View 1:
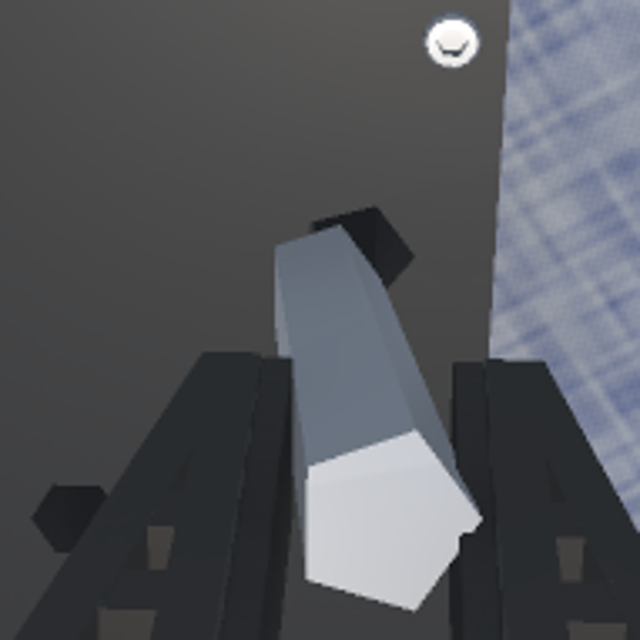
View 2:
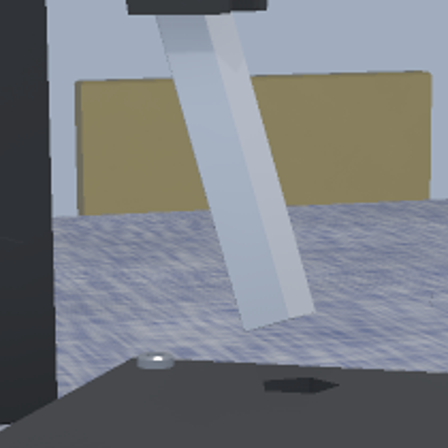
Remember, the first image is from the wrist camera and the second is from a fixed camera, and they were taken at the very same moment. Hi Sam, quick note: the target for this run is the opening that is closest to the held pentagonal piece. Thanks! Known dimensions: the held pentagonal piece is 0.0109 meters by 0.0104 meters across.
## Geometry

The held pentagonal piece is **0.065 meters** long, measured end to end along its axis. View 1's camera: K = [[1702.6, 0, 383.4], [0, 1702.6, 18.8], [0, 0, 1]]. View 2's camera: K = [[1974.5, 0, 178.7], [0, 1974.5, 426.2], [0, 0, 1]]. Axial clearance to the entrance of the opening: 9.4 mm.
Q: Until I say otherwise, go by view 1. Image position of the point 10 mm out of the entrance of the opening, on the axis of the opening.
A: [353, 306]
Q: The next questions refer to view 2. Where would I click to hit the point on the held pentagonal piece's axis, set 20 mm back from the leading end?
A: [237, 185]
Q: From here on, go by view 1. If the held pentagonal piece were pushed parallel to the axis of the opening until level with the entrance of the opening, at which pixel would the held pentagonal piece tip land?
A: [326, 233]
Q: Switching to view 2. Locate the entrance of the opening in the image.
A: [298, 385]
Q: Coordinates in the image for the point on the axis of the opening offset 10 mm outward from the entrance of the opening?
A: [298, 316]
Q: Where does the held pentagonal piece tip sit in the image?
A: [276, 323]
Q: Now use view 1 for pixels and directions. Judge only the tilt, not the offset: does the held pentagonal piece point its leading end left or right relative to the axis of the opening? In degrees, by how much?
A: 5° left
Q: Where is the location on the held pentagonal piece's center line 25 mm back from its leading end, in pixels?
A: [339, 346]
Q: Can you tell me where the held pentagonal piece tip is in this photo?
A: [322, 280]
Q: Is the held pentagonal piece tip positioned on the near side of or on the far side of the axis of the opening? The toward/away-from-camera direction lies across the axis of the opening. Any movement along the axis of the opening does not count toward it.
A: Near side
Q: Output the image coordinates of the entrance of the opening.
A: [356, 255]
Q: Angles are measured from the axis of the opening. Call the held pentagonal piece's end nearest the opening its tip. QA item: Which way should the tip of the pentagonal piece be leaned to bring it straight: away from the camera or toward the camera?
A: The tip should be leaned 18° toward the camera.
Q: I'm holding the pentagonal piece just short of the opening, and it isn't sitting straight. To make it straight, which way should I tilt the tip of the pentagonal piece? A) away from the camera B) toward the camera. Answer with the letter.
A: B
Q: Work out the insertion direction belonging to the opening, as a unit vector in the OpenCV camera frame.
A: [0.02, -0.37, 0.93]
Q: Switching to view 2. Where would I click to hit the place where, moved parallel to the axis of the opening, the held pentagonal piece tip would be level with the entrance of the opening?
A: [276, 388]
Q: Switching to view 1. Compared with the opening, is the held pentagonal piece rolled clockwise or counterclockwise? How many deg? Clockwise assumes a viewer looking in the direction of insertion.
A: 1° counterclockwise
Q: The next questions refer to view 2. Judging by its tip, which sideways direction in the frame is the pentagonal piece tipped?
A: Right
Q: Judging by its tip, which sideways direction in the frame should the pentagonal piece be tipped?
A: Left
